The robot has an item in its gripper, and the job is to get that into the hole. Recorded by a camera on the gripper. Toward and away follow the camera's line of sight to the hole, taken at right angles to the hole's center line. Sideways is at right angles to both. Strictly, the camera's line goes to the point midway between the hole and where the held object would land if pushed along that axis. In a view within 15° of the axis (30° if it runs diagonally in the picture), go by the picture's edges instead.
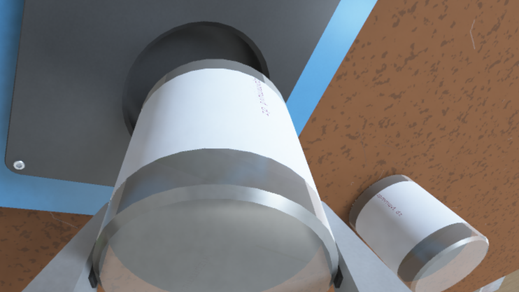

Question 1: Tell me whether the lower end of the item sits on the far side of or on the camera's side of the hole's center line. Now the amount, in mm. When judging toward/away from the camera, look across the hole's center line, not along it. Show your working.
Leading end at [214, 130], hole at [200, 103]
Gap along the axis ≈ 15.2 mm
Pushed straight in, it lands at [203, 114]
Its miss has a component of 10.4 px away from the camera
Scale that way ≈ 1.97 px/mm
Offset = 10.4 / 1.97 = 5.3 mm
Final answer: far side, 5.3 mm
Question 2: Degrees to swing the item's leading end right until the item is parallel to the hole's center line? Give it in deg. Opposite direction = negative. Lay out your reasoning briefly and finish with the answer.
Leading end at [214, 130]
50 mm back along its center line: [214, 215]
If it were straight, that would be at [265, 207]
The difference has a component of 46.6 px left
At about 3.28 px/mm, that's 46.6 / 3.28 = 14.2 mm
Its rear end leans asin(14.2 / 50) = 16° that way, so its leading end points right
Final answer: -16
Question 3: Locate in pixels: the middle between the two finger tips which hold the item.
[214, 205]
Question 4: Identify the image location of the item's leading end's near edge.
[177, 71]
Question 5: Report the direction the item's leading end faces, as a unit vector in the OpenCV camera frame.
[0.01, -0.63, 0.78]
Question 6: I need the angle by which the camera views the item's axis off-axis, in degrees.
31 degrees
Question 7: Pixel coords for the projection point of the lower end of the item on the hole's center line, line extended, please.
[210, 118]
